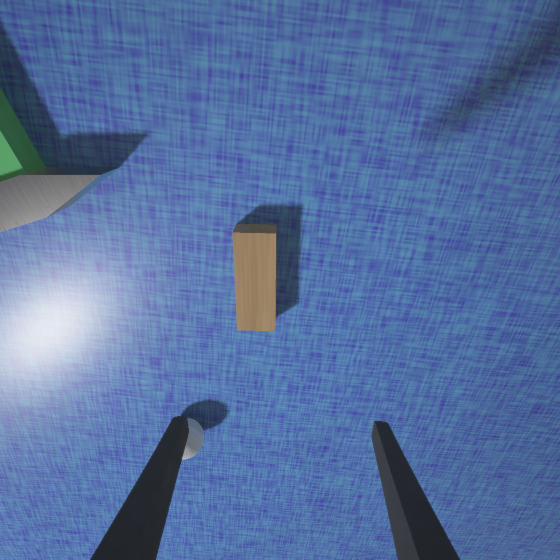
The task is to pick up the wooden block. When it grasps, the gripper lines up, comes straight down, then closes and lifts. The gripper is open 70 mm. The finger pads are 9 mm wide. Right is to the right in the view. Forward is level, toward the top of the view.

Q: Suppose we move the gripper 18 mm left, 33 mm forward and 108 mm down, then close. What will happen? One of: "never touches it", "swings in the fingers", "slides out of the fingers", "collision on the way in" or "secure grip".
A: secure grip

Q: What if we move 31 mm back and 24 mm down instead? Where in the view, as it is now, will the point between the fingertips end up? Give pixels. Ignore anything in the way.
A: (281, 431)

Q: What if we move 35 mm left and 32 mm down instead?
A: (205, 368)

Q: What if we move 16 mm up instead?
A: (279, 463)

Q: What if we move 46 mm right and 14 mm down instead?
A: (391, 399)

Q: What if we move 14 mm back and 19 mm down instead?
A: (280, 412)

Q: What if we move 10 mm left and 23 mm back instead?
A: (256, 465)

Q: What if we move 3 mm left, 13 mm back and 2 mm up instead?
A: (272, 454)

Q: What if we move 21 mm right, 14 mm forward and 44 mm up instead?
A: (360, 529)
